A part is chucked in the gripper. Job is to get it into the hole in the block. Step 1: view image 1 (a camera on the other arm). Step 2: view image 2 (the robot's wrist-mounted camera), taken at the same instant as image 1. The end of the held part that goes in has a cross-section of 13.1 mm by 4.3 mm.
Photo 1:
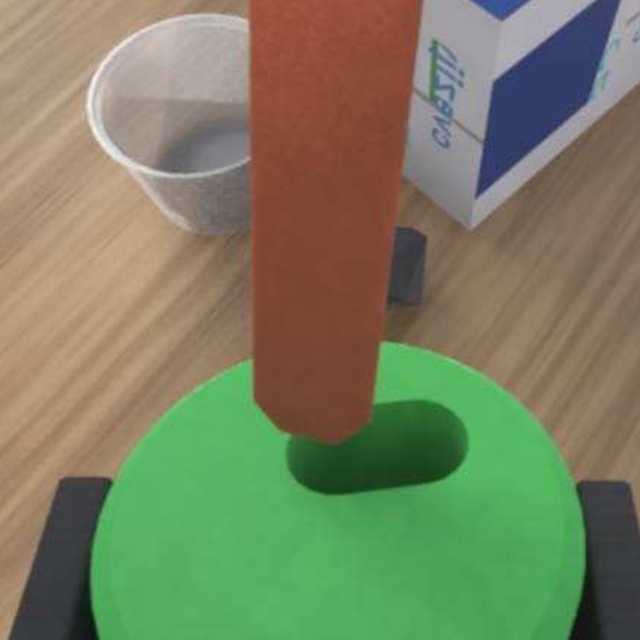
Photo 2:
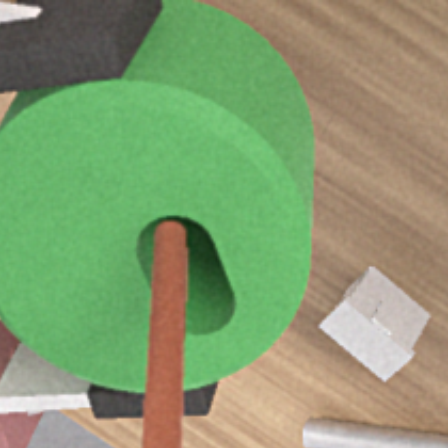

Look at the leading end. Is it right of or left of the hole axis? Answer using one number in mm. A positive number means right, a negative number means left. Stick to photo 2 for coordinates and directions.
-3.1
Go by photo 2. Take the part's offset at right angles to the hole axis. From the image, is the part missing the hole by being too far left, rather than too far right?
Yes
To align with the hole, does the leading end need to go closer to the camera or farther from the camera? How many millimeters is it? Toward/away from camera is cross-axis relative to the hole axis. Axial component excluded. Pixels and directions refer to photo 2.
6.6 mm farther
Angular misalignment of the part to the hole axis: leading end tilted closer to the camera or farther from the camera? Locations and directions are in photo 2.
closer
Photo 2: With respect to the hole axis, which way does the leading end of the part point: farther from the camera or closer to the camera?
closer
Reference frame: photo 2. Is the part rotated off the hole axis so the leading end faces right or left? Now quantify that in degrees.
6 degrees left
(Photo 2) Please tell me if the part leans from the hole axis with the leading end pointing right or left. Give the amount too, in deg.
6 degrees left
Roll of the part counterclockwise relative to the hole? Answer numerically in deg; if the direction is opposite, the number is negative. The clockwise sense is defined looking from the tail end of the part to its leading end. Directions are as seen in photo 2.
-20
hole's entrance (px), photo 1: (377, 444)
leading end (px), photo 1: (310, 429)
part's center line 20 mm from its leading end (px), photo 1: (318, 287)
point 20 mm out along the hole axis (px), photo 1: (372, 317)
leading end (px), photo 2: (171, 244)
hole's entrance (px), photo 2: (186, 277)
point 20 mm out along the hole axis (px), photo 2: (171, 354)
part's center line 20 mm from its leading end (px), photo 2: (167, 334)
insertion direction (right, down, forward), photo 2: [0.09, -0.66, 0.74]
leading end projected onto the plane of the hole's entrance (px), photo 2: (174, 234)
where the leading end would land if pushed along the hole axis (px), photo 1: (313, 446)
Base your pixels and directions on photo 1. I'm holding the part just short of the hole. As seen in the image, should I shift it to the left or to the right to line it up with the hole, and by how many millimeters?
To the right, 7.3 mm
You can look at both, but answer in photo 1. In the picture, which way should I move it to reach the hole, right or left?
right
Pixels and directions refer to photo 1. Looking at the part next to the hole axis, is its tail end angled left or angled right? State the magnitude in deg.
7 degrees right
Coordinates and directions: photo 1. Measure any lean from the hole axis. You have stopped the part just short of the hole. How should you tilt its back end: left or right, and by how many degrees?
Left, 7°
